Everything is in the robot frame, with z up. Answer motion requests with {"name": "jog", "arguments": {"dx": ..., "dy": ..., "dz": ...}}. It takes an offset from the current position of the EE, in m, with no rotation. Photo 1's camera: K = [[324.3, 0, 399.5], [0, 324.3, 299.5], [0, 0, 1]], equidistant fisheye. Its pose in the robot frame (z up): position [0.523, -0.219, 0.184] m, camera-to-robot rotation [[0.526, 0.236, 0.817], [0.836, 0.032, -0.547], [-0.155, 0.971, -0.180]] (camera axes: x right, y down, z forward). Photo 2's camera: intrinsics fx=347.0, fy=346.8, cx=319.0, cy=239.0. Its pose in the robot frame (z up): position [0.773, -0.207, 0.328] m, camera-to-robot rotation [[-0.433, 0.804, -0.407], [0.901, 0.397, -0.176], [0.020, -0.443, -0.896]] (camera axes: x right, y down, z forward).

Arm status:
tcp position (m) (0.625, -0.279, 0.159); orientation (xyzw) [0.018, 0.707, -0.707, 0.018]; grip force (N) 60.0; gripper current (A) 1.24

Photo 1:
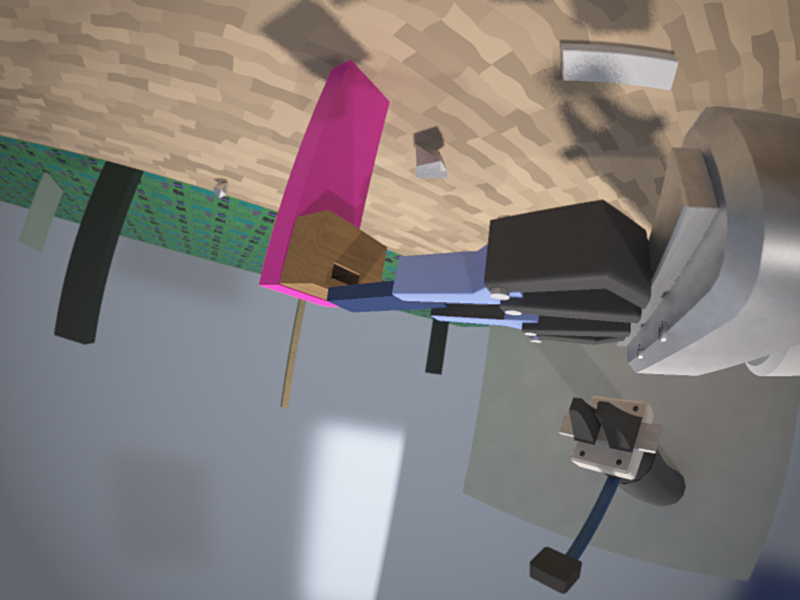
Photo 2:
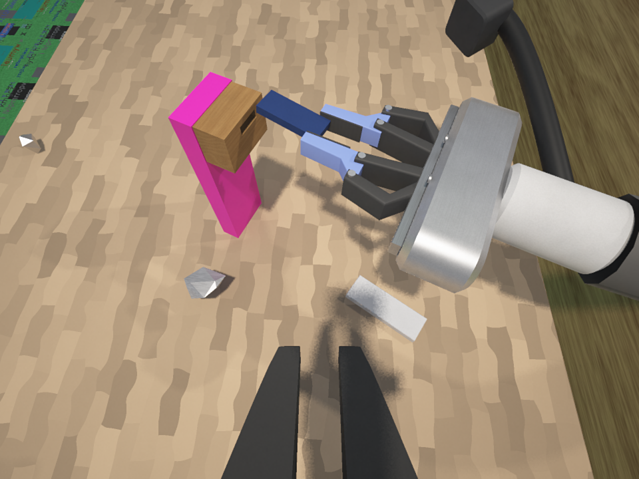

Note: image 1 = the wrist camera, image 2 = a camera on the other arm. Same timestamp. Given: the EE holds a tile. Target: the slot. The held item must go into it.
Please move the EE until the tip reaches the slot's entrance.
{"name": "jog", "arguments": {"dx": 0.010, "dy": -0.008, "dz": -0.014}}

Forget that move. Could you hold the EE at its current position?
{"name": "jog", "arguments": {"dx": 0.000, "dy": 0.000, "dz": 0.000}}
